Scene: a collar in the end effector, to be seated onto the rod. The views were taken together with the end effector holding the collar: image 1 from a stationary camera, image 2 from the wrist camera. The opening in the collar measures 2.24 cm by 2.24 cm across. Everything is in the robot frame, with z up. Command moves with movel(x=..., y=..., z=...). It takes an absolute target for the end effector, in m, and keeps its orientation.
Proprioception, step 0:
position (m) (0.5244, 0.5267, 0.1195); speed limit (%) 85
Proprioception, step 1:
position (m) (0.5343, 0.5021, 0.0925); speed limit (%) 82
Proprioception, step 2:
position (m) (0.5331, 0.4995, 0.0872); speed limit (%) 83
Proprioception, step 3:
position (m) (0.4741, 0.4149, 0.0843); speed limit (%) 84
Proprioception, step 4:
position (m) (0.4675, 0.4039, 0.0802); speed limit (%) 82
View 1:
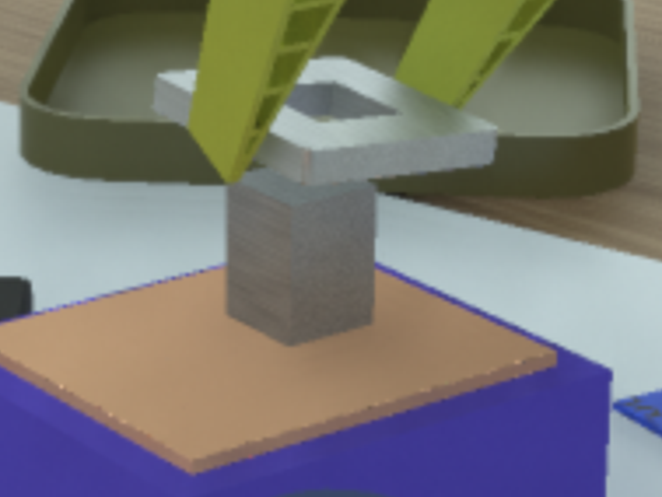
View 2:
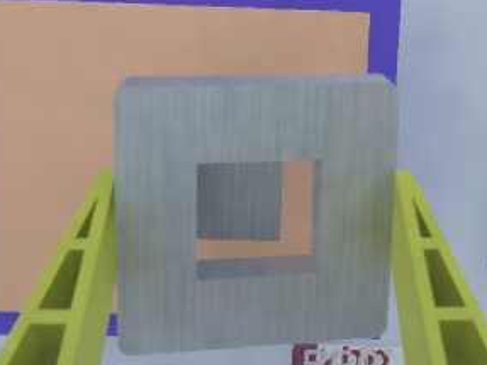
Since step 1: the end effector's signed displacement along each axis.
(-0.0668, -0.0982, -0.0123)

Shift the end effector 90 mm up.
movel(x=0.4675, y=0.4039, z=0.1702)
